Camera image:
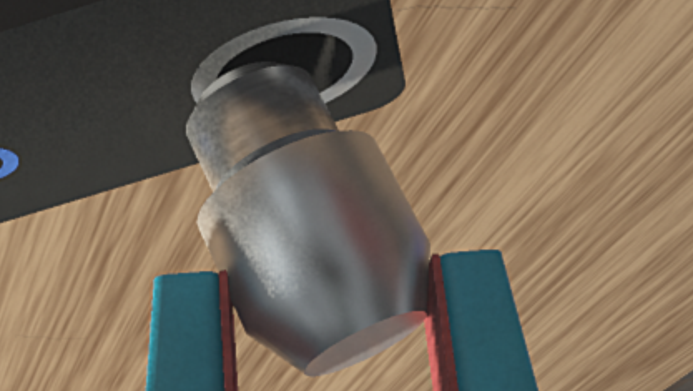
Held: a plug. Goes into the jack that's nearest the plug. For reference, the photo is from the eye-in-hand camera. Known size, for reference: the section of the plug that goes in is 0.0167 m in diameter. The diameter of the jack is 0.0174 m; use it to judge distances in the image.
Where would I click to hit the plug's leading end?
(241, 91)

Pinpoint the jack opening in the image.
(284, 72)

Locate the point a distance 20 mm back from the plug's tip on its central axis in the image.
(310, 230)

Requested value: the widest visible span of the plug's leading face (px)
95 px

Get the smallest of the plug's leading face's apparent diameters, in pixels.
43 px

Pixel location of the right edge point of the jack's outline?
(352, 54)

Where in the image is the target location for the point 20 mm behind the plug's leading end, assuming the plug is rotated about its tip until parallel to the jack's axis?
(279, 240)

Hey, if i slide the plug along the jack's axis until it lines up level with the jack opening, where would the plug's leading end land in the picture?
(239, 82)

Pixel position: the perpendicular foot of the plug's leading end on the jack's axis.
(287, 80)

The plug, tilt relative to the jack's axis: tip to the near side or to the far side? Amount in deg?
Near side, 1 degree

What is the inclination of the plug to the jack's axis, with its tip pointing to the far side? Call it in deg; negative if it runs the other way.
-1

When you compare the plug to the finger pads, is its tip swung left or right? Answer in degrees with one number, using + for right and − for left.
-20

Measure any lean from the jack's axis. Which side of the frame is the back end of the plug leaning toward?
Right

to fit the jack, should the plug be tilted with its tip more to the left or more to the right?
right
